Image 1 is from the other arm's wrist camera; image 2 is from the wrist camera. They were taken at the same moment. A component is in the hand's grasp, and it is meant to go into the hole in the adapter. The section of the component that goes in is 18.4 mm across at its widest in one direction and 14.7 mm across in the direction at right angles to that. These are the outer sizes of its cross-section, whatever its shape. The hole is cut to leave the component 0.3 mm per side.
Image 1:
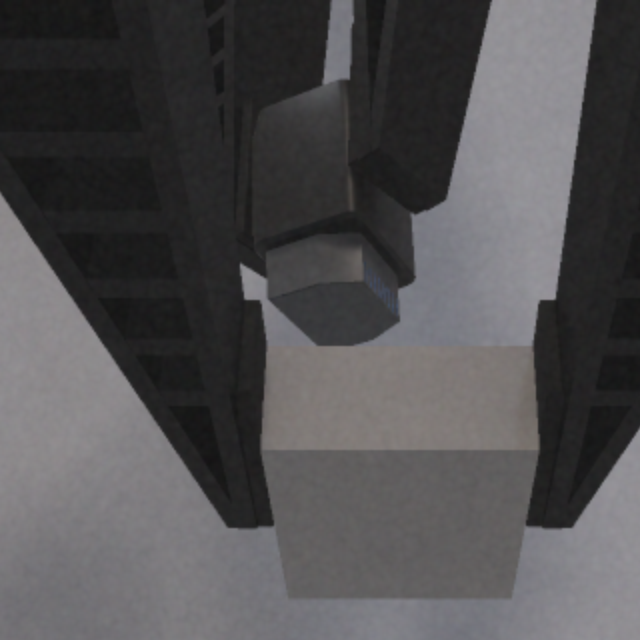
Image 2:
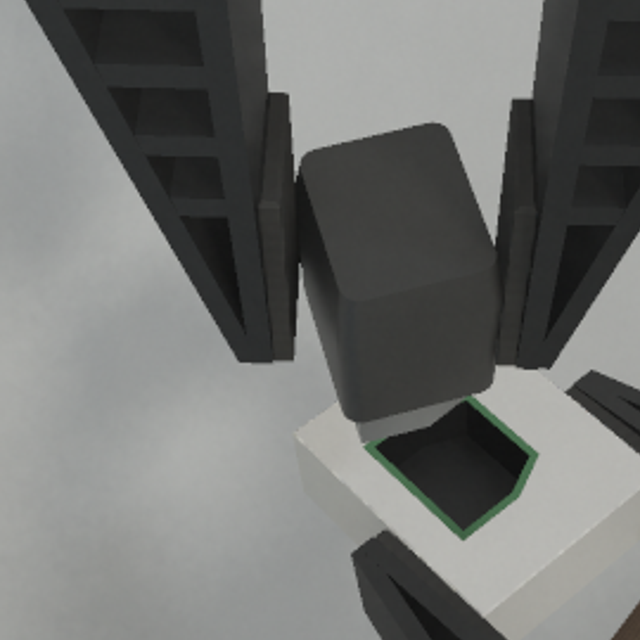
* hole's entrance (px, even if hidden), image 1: (383, 437)
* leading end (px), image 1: (339, 316)
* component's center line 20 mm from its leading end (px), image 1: (334, 205)
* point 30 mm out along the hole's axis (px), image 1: (385, 274)
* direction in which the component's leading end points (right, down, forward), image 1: [0.06, 0.95, -0.31]
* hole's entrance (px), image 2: (458, 457)
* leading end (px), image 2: (397, 367)
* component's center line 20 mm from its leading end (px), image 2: (397, 281)
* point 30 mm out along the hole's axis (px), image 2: (453, 322)
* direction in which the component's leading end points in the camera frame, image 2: [0.00, 0.44, 0.90]
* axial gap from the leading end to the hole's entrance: 24 mm
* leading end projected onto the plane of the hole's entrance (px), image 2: (407, 473)
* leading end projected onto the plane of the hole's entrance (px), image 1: (335, 448)

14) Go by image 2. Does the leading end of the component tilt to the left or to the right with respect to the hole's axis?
left

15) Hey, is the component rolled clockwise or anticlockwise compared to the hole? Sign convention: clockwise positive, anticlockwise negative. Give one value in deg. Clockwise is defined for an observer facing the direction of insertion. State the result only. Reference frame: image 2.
+24.8

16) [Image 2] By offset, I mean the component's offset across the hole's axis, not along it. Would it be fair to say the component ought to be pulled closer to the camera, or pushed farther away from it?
pushed

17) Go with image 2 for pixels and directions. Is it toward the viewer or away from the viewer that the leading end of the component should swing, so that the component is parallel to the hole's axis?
toward

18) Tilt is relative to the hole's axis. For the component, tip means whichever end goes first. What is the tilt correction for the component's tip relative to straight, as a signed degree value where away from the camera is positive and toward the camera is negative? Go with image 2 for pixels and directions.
-8.5°
